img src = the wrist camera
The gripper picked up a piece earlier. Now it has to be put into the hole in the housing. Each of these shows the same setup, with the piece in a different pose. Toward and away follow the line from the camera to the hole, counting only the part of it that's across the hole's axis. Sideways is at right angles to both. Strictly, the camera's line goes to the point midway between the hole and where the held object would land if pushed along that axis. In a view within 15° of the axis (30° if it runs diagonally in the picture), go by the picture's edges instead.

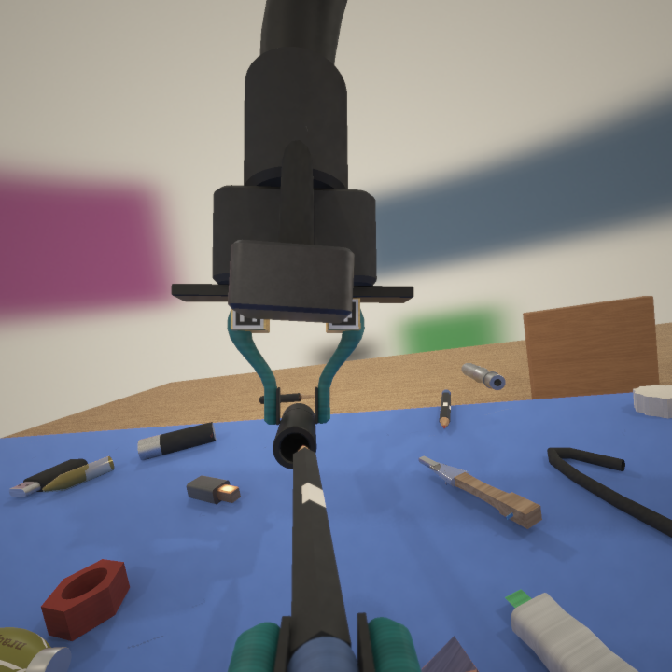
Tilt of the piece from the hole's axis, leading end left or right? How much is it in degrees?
left, 2.7°
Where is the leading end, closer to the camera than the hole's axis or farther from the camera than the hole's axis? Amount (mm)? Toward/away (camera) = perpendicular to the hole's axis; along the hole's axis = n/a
closer, 1.6 mm
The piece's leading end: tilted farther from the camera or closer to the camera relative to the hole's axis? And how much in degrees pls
farther, 1.7°
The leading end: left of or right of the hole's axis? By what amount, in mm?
right, 3.6 mm
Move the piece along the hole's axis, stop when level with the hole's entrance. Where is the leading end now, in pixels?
[303, 445]

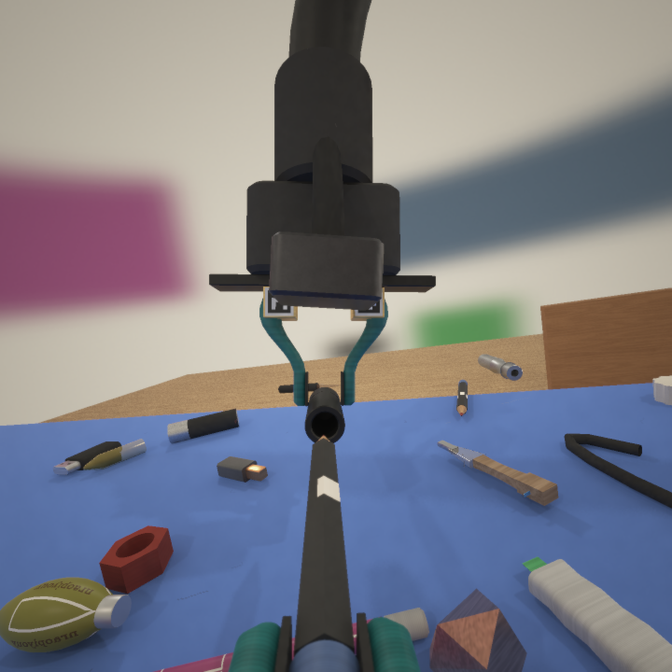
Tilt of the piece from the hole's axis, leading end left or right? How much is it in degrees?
0.0°
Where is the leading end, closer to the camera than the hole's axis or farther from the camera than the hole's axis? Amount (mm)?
farther, 0.8 mm
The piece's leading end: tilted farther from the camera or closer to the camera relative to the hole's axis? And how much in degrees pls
0.0°
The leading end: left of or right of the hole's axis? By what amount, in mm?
left, 0.6 mm
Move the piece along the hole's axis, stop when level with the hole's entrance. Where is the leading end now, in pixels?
[323, 427]

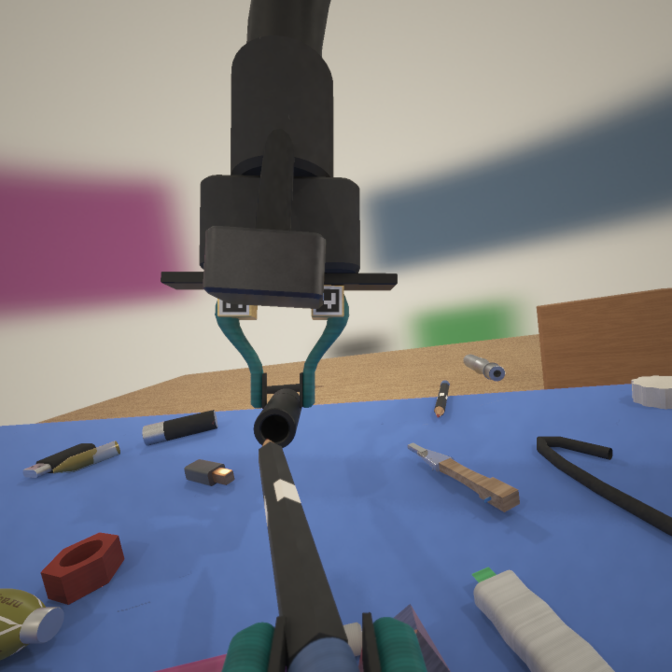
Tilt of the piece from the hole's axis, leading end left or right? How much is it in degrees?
left, 12.7°
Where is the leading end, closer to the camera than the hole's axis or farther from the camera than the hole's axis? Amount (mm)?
farther, 2.0 mm
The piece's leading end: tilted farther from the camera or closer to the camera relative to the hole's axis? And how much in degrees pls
farther, 6.3°
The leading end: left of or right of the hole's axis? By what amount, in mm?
left, 1.0 mm
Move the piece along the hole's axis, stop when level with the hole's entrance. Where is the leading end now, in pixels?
[270, 432]

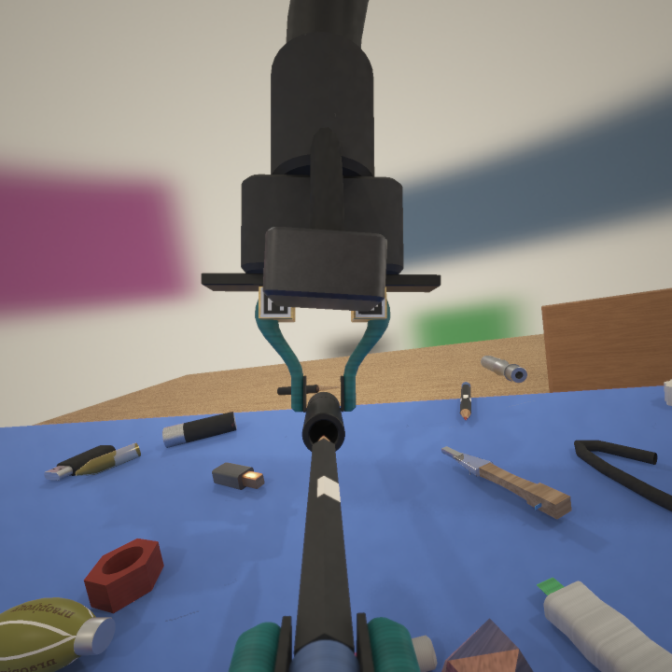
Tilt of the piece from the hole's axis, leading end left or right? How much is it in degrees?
0.0°
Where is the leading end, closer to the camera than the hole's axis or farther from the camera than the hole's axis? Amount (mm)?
0.0 mm
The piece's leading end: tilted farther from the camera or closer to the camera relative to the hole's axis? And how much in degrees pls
0.0°
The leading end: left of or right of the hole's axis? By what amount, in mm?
0.0 mm
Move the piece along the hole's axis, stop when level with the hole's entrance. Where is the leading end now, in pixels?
[323, 434]

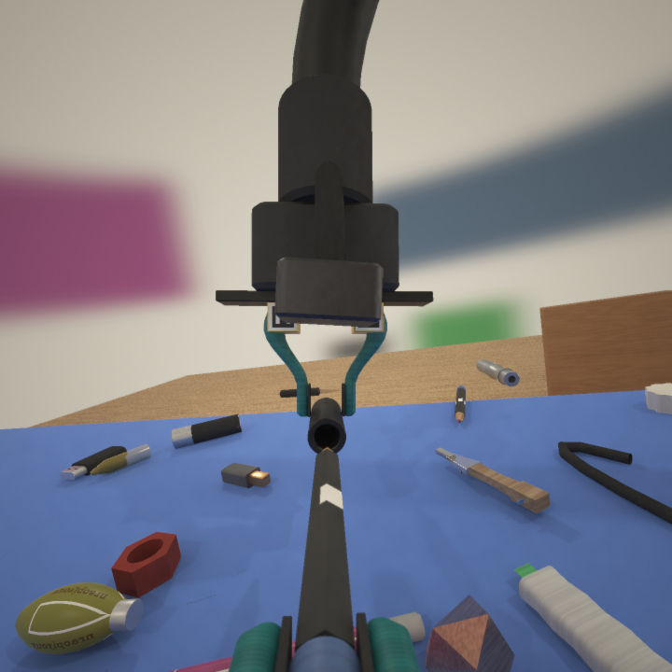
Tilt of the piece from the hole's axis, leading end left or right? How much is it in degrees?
right, 0.8°
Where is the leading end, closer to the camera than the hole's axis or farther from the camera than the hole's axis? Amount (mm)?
closer, 1.9 mm
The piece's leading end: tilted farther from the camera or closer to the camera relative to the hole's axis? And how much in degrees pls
farther, 3.2°
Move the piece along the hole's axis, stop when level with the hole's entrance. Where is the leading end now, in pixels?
[326, 433]

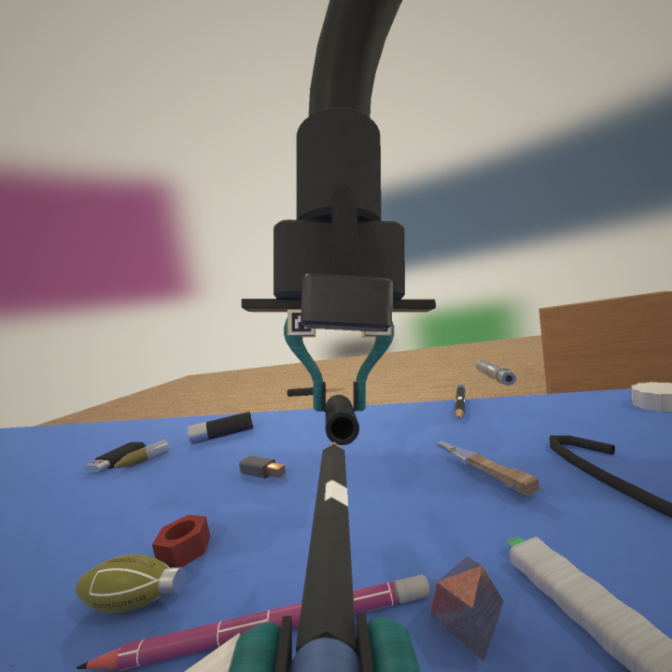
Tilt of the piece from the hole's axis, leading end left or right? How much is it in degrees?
right, 2.4°
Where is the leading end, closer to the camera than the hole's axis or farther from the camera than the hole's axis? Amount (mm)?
closer, 7.5 mm
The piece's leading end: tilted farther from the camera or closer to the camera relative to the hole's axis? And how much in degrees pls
farther, 2.1°
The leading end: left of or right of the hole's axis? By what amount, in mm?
left, 4.8 mm
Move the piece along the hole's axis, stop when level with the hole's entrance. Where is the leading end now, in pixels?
[331, 416]

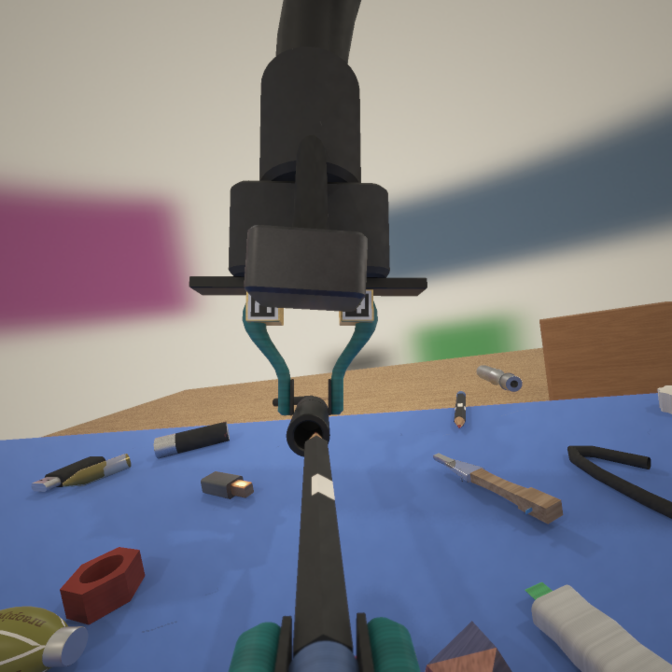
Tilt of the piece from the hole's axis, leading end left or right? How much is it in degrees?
left, 2.4°
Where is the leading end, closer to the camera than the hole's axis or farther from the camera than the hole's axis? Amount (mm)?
closer, 1.7 mm
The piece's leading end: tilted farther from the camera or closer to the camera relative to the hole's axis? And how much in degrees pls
closer, 3.3°
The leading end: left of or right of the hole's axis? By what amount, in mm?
right, 3.1 mm
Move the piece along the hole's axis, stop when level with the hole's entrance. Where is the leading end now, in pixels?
[315, 432]
